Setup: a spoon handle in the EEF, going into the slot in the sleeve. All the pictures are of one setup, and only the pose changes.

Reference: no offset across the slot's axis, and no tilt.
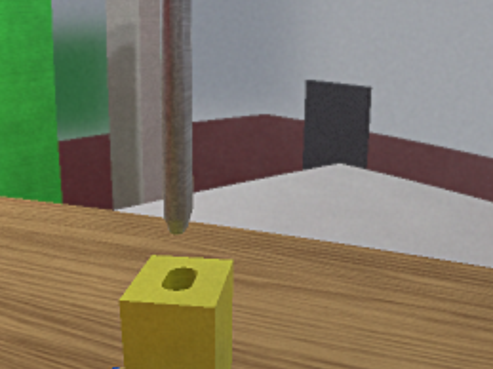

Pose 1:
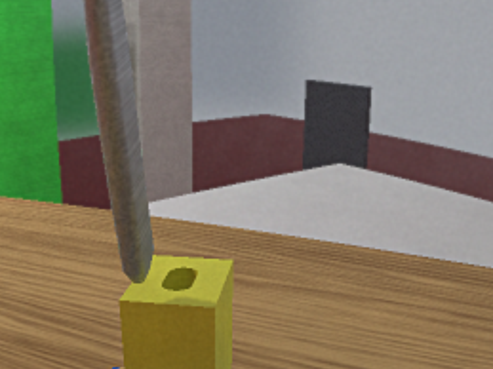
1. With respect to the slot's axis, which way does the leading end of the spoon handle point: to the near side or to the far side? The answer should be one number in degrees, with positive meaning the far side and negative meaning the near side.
14
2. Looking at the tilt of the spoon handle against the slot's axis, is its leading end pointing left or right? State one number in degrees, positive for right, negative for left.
4
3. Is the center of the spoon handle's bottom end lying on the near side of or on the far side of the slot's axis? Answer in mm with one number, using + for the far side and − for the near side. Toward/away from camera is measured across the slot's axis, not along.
-6.8
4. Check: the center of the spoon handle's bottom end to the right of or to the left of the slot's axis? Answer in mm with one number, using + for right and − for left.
-8.6

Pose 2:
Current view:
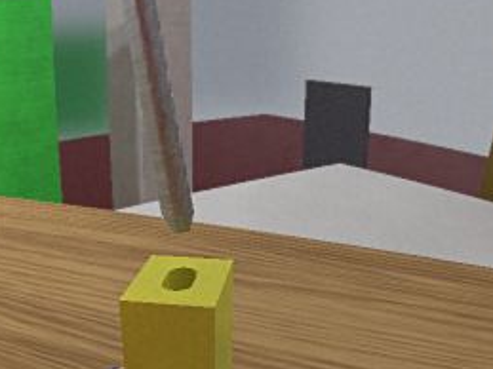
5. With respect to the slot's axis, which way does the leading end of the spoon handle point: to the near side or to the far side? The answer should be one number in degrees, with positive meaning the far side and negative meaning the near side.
-8
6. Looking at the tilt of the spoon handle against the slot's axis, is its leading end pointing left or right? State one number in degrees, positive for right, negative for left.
9
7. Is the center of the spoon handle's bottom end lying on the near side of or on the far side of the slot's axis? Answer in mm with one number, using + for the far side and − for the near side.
-0.1
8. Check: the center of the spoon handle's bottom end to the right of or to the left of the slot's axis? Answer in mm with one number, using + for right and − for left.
0.4

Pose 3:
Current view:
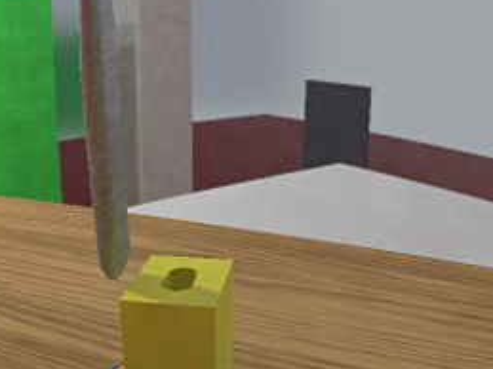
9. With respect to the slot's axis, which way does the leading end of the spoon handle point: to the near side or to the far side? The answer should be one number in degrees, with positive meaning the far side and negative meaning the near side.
9
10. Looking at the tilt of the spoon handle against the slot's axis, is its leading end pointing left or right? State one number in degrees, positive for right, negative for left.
1
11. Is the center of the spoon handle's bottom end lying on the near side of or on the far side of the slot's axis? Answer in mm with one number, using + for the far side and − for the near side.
4.0
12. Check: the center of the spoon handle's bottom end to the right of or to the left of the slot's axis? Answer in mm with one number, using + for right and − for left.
-14.6

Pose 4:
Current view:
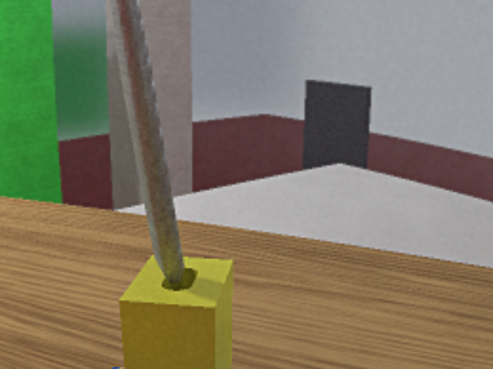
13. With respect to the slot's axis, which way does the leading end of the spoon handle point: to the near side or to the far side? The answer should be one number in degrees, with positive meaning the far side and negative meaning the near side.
6
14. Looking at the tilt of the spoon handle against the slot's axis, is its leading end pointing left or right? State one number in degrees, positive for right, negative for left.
8
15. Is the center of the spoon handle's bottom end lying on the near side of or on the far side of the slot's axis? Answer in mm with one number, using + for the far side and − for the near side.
0.3
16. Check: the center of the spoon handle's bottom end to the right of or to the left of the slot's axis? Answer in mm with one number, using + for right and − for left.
-1.9

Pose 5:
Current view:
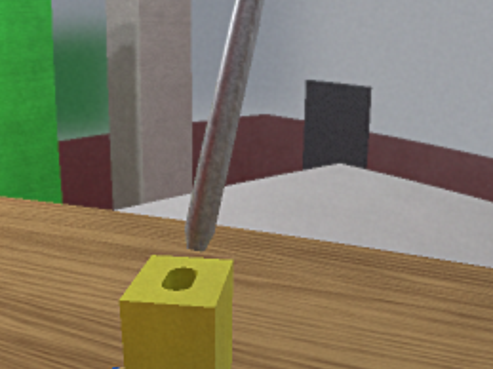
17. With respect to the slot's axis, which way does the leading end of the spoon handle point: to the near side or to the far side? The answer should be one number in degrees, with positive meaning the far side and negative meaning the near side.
-17
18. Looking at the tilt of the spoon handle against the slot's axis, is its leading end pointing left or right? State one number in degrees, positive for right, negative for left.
-13
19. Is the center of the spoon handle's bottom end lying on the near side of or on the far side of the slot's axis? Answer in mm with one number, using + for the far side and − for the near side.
-11.7
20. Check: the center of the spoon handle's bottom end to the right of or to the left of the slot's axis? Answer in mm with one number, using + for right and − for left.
3.5

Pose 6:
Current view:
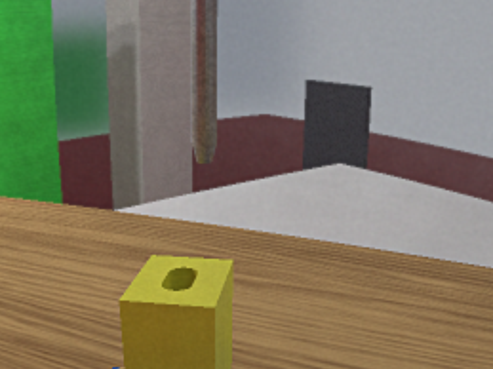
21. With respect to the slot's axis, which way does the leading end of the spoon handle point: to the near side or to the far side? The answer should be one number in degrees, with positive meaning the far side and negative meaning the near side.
-4
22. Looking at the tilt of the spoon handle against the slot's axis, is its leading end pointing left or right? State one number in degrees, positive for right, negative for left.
0
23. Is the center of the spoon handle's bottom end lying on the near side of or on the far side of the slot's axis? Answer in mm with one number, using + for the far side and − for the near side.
-0.7
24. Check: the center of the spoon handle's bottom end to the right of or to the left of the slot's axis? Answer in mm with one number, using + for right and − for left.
5.5

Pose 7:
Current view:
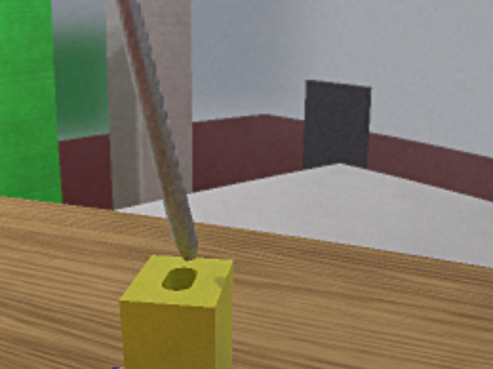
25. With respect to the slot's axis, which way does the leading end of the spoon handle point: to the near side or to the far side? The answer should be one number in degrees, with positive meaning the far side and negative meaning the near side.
0
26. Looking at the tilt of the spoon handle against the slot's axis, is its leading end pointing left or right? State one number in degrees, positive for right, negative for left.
12
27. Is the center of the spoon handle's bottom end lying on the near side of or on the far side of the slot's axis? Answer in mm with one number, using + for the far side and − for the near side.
2.3
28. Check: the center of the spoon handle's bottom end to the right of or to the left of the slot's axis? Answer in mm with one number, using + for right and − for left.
2.1
